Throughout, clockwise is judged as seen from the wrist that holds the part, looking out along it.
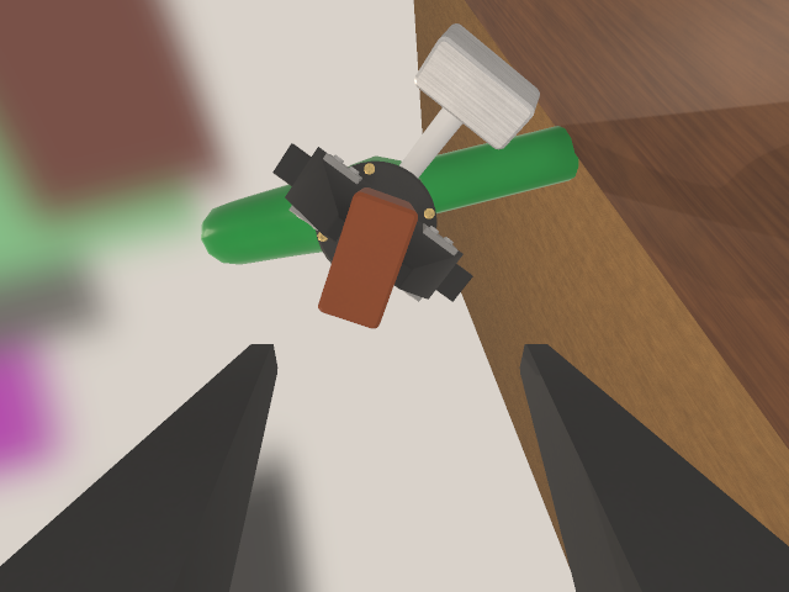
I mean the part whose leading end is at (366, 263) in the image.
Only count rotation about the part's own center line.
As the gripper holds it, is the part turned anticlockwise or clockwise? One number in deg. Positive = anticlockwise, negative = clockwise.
-17

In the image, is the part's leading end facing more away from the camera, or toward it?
toward

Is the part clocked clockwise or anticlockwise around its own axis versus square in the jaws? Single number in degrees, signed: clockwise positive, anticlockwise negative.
17
